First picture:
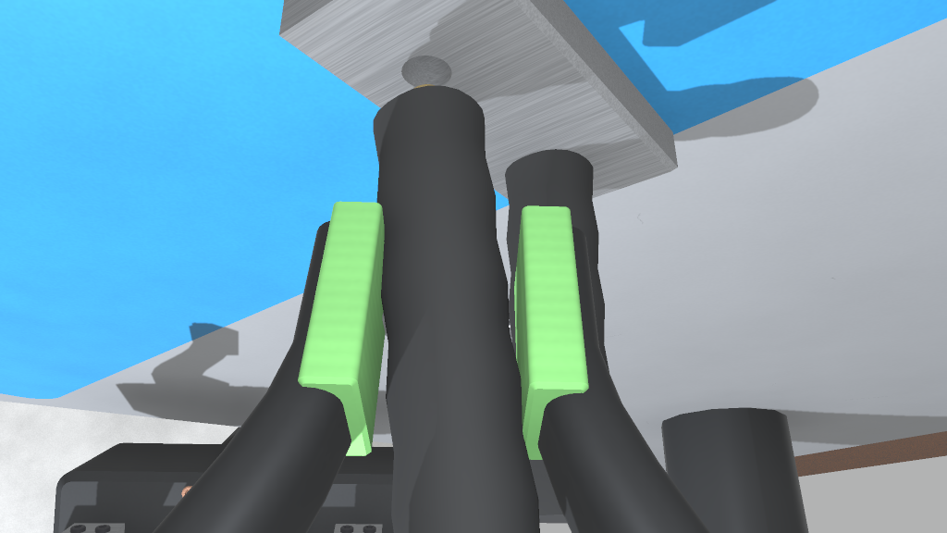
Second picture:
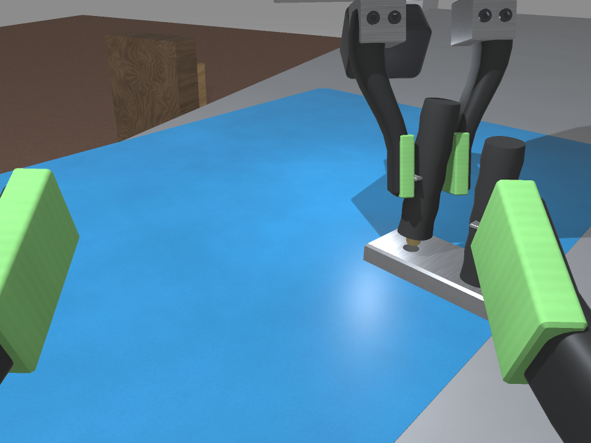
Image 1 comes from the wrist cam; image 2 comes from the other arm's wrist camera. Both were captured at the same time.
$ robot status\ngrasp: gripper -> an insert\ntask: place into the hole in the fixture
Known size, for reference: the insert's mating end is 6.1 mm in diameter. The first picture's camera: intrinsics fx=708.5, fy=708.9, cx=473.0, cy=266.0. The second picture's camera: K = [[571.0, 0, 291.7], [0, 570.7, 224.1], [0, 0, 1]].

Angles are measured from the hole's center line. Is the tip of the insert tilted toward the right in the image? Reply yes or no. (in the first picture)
no

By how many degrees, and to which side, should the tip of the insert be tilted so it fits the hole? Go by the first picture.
5° to the right

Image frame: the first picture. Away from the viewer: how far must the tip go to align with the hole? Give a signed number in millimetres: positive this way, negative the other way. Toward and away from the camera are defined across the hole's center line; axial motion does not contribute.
-1.4

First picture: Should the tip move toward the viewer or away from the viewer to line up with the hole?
toward

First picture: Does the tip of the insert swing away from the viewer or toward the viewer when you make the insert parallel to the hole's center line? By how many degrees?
4 degrees toward
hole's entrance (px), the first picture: (426, 72)
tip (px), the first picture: (426, 96)
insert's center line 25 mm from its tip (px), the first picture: (441, 253)
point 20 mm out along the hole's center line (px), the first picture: (422, 197)
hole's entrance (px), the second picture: (411, 248)
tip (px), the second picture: (412, 243)
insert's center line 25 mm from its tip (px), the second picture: (424, 188)
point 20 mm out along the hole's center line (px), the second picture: (416, 206)
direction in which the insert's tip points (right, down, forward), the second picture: [-0.11, 0.92, 0.39]
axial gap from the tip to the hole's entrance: 3.0 mm
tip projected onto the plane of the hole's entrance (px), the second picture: (411, 249)
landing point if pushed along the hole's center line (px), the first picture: (426, 79)

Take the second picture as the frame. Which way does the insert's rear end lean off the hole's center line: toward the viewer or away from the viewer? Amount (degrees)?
5 degrees away

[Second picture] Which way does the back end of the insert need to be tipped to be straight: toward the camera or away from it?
The back end needs to be tipped toward the camera.
